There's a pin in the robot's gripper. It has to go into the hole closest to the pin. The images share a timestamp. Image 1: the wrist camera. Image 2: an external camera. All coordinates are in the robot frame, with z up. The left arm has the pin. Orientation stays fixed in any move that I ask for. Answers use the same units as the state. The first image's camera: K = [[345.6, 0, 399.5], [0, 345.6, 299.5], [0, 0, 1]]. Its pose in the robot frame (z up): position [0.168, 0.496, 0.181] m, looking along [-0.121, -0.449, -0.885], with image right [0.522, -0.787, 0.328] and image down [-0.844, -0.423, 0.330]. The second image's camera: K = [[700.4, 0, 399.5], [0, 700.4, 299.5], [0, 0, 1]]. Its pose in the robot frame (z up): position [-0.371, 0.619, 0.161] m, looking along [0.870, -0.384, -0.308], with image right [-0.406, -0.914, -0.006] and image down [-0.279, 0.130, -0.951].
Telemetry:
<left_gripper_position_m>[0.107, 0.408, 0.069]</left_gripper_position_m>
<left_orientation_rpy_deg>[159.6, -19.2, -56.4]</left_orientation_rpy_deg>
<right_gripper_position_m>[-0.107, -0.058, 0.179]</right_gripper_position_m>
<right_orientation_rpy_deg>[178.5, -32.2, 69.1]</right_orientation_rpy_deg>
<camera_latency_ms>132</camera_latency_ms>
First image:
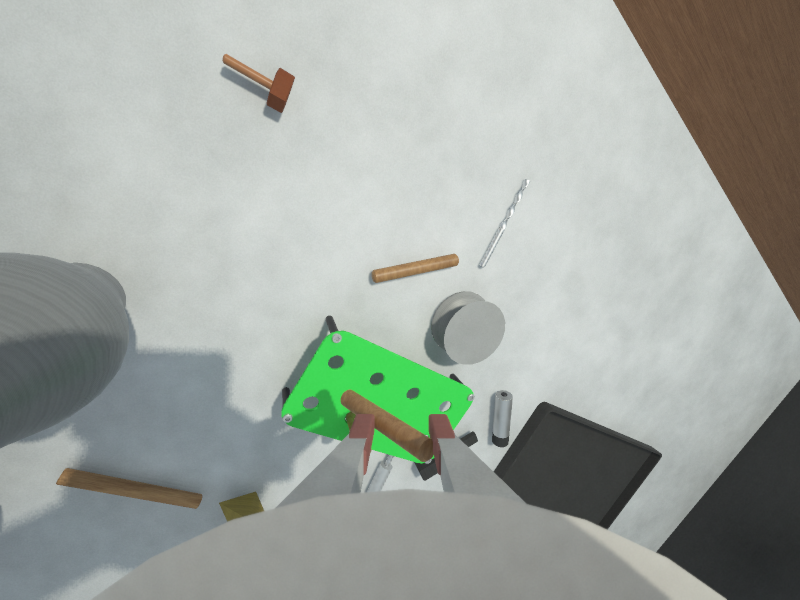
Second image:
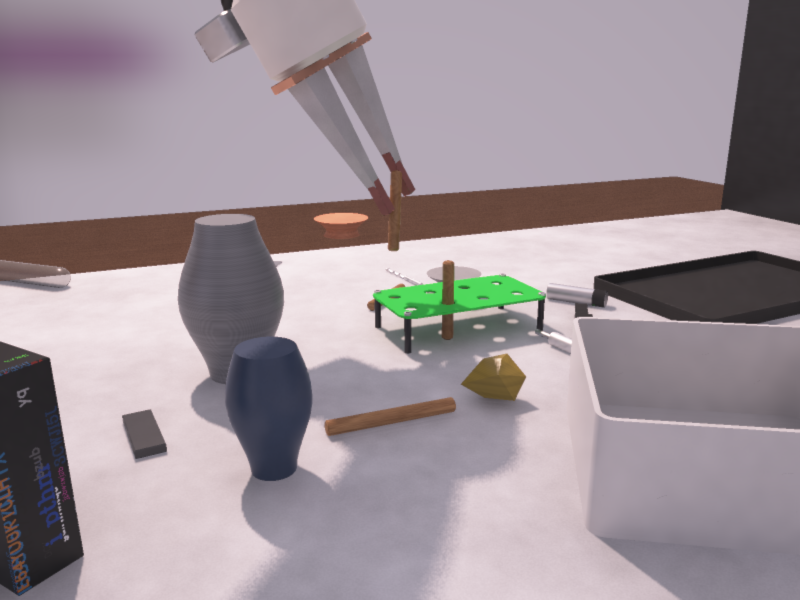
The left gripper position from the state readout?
[0.107, 0.408, 0.069]

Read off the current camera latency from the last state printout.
132 ms

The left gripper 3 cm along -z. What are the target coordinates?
[0.107, 0.408, 0.039]
